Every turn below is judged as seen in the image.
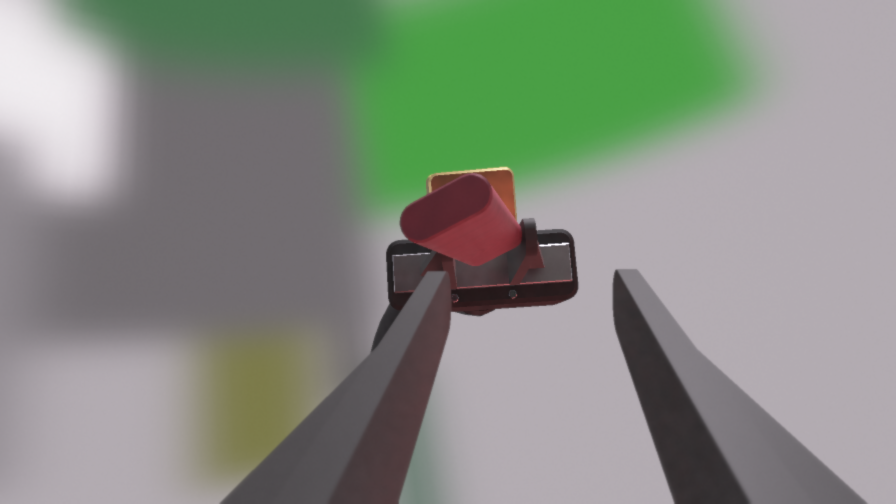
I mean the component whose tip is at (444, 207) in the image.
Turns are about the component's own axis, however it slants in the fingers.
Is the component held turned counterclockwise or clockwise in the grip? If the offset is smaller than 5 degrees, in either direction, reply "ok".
Counterclockwise
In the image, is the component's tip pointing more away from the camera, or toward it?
Toward
